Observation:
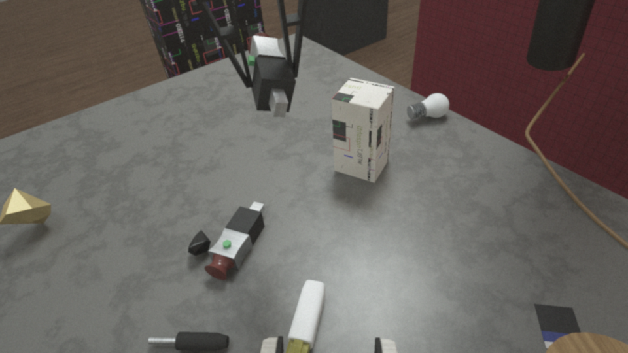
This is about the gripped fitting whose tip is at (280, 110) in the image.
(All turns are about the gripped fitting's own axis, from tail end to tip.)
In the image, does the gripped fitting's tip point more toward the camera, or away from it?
toward

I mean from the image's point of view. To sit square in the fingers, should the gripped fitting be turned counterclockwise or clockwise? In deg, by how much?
counterclockwise, 19°

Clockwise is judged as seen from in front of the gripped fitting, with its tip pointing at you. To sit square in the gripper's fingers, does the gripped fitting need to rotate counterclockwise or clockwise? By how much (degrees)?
counterclockwise, 19°

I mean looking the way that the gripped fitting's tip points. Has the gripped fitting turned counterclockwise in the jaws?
yes
